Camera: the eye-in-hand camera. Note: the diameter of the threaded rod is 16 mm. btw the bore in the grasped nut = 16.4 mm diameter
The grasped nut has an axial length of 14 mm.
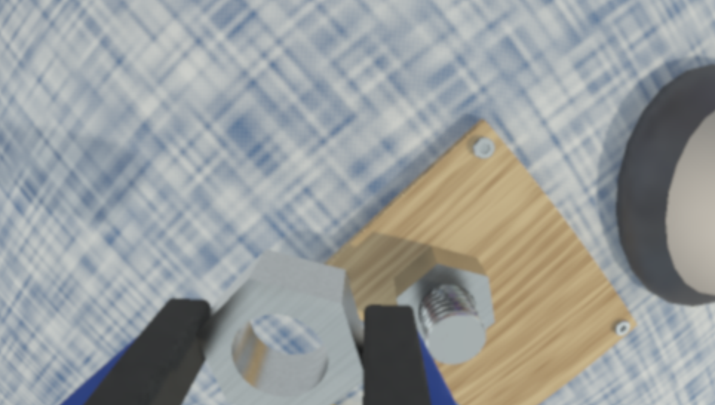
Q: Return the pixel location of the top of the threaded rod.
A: (456, 340)

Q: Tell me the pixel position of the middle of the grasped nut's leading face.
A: (291, 319)

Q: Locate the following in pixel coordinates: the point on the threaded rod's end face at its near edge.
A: (457, 315)

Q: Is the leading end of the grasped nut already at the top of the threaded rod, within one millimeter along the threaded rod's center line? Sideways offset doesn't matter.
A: No

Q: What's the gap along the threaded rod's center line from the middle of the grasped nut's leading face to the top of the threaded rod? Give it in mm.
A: 19 mm

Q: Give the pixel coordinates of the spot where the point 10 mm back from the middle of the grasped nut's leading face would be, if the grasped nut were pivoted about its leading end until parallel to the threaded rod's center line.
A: (282, 348)

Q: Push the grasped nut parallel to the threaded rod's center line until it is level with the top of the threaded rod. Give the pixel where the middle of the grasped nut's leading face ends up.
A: (303, 276)

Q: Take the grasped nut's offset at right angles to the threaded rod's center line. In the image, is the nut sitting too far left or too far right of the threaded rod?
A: Left

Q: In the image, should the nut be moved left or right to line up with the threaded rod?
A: Right

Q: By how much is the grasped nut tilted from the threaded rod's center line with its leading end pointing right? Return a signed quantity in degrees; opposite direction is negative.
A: 0

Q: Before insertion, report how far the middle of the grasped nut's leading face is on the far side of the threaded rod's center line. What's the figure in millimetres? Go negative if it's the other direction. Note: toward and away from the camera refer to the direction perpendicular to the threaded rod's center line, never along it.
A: -20

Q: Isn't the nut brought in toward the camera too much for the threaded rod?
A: Yes

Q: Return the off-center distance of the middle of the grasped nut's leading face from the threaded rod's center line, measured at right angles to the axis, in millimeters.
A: 41
